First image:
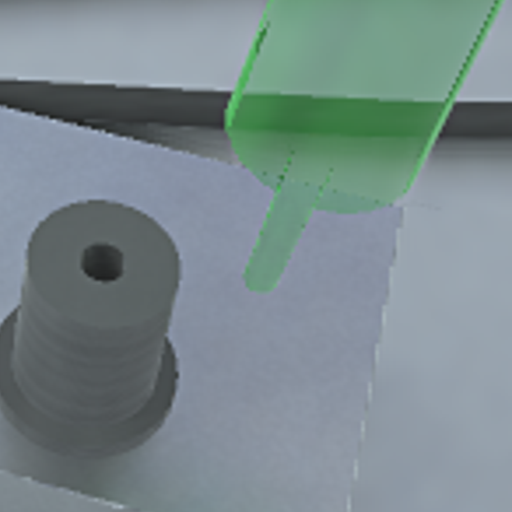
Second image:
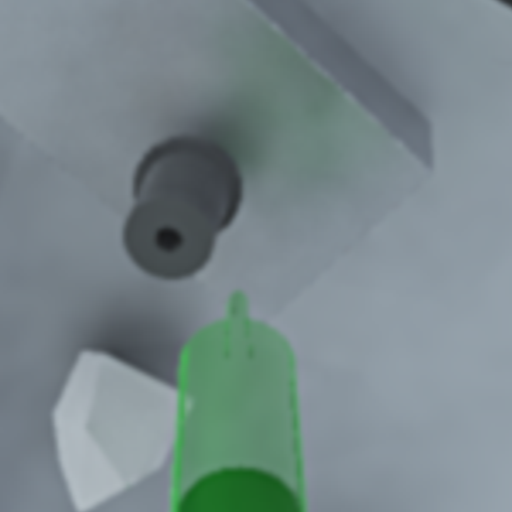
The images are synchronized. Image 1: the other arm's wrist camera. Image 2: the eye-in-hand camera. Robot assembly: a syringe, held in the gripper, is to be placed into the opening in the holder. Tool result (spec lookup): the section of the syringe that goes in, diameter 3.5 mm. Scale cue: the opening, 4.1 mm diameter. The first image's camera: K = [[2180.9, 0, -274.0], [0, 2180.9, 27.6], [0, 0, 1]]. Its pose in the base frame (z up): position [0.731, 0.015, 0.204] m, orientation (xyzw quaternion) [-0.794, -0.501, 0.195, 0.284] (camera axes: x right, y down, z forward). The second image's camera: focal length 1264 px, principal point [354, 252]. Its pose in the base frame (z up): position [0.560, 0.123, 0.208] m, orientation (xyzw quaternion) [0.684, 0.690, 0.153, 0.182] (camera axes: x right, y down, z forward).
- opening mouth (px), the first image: [103, 262]
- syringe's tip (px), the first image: [259, 280]
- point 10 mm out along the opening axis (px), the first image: [115, 196]
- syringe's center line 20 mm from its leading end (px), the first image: [325, 130]
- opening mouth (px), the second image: [168, 239]
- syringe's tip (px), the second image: [237, 298]
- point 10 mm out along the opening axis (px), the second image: [156, 271]
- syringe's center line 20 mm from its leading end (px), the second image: [237, 370]
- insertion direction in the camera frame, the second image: [0.04, -0.46, 0.89]
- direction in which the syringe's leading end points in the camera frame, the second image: [-0.09, -0.46, 0.89]
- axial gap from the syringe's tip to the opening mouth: 2.1 mm
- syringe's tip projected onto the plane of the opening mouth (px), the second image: [239, 292]
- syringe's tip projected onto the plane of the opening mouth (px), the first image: [255, 294]

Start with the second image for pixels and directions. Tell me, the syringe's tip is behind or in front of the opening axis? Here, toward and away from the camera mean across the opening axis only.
behind

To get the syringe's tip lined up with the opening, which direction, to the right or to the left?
left

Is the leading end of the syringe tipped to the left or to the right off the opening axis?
left

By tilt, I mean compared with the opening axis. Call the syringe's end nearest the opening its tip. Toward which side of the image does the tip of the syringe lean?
Left

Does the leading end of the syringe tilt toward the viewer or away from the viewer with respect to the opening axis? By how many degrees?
away, 3°

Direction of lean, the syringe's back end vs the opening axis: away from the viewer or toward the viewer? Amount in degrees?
toward, 3°
